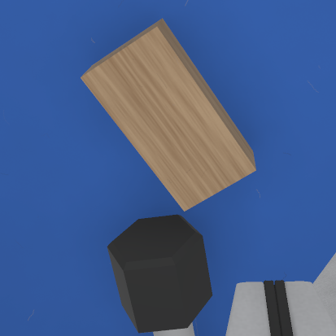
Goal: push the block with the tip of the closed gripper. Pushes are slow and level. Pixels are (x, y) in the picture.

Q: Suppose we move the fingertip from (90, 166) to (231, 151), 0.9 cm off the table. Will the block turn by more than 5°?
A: Yes.
